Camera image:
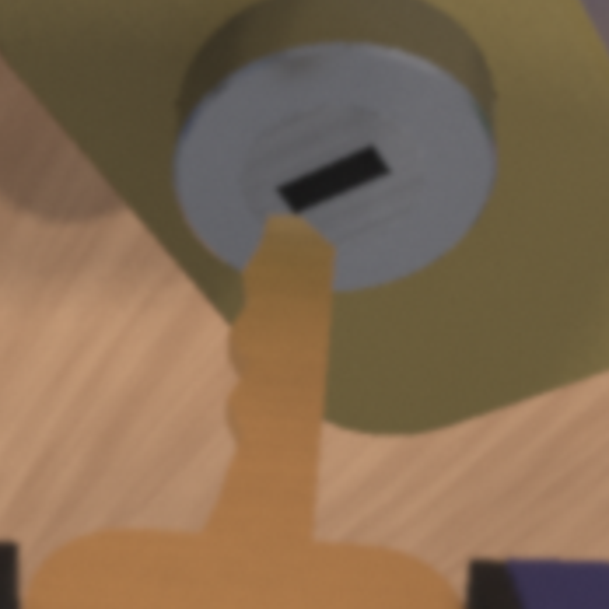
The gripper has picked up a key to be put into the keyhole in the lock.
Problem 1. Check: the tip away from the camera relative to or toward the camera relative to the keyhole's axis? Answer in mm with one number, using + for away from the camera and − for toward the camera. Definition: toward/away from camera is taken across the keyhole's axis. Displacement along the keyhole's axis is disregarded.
-3.6

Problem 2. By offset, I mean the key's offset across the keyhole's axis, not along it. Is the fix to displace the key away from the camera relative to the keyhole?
Yes

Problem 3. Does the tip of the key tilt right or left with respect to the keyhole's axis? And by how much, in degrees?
Right, 2°

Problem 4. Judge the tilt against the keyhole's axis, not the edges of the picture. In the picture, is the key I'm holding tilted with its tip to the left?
No

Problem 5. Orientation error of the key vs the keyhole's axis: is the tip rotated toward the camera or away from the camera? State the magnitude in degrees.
Away, 4°

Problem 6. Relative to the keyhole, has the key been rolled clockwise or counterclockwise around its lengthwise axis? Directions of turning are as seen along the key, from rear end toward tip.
Clockwise

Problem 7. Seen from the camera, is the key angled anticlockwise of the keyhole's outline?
No
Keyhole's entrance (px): (332, 179)
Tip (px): (283, 229)
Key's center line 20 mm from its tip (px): (261, 441)
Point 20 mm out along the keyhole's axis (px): (329, 389)
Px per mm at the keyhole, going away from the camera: 10.7
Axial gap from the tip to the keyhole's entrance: 8.7 mm
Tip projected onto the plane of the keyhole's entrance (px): (286, 141)
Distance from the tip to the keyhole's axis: 4.9 mm
